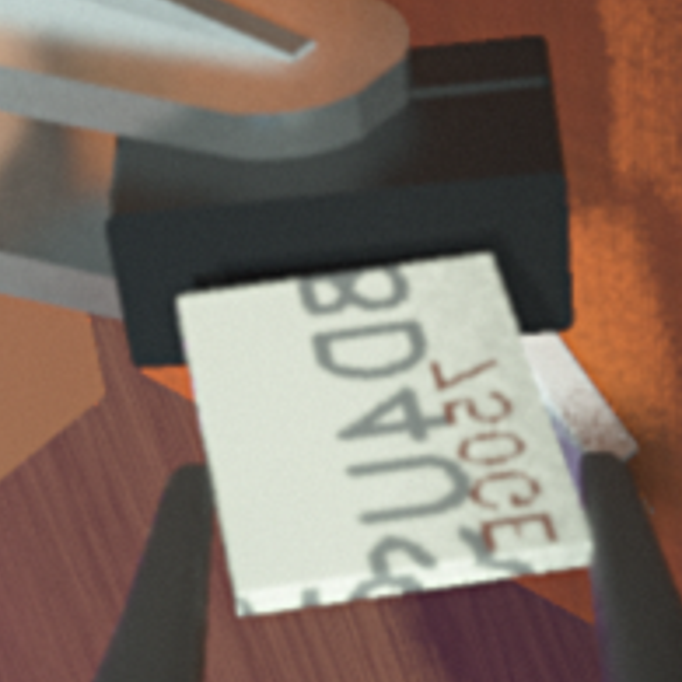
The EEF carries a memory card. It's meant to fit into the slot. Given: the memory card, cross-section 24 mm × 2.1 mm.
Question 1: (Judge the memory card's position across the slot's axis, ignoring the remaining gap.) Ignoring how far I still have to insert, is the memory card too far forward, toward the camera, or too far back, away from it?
It's too far forward.
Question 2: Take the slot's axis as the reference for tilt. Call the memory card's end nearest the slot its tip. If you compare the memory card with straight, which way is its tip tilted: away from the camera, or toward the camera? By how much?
Toward the camera, 4.1 degrees
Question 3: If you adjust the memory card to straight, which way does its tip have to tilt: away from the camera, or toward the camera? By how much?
Away from the camera, 4.1 degrees
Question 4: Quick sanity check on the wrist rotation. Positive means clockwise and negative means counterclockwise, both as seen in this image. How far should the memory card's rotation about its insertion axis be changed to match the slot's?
-3.8°
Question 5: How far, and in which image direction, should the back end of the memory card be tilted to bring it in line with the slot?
9.9° to the left
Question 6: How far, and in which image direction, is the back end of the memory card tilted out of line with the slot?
9.9° to the right
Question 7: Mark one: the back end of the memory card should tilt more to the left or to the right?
left
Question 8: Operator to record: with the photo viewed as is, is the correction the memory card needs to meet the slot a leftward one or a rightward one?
Rightward
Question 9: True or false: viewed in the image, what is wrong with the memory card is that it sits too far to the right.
False
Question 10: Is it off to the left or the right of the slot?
left
